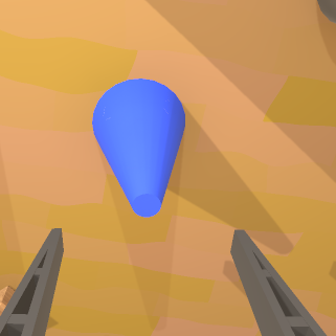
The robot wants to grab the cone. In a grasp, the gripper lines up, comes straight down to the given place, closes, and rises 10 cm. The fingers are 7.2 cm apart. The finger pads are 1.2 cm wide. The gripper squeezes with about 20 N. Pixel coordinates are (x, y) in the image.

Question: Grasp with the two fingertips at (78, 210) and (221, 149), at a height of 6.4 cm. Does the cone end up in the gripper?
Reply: Yes.
